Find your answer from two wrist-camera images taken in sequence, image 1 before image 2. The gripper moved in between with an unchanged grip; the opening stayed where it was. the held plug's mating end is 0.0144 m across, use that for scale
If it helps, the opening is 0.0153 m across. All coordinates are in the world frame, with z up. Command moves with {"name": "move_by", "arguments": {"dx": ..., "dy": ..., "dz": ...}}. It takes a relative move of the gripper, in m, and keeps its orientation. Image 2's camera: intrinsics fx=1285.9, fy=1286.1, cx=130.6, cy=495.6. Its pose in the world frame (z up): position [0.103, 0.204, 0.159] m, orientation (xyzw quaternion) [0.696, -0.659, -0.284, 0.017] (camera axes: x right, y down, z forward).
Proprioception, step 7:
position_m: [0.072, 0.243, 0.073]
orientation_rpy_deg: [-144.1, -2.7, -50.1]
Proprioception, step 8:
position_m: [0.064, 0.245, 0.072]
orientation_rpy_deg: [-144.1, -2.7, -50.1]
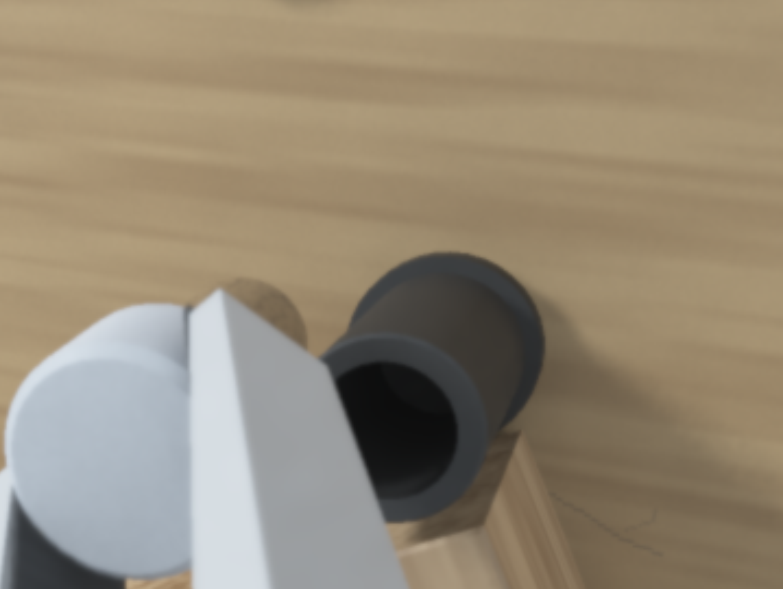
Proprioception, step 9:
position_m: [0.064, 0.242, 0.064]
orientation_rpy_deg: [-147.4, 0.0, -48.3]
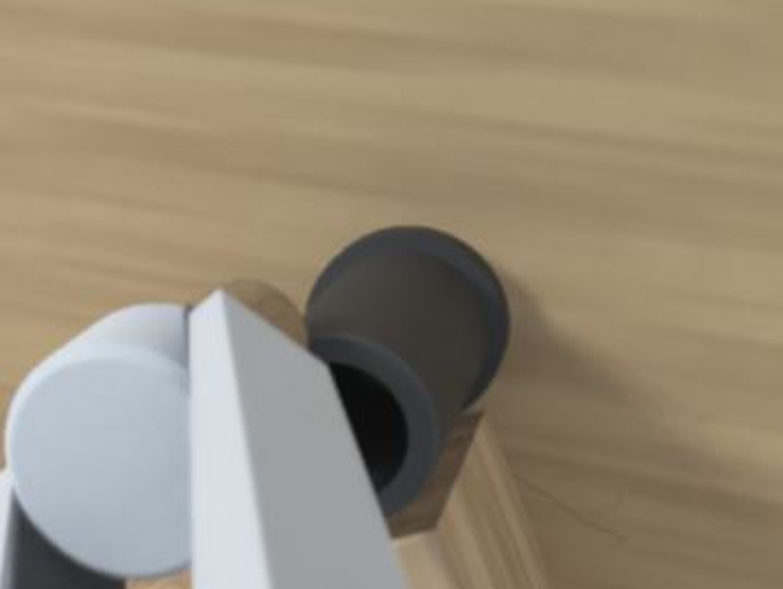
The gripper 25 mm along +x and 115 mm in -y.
{"name": "move_by", "arguments": {"dx": 0.025, "dy": -0.115, "dz": 0.000}}
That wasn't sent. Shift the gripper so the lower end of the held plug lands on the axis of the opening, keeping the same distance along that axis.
{"name": "move_by", "arguments": {"dx": -0.009, "dy": -0.009, "dz": 0.000}}
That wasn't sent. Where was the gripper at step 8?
[0.064, 0.245, 0.072]
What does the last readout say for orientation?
[-147.4, 0.0, -48.3]
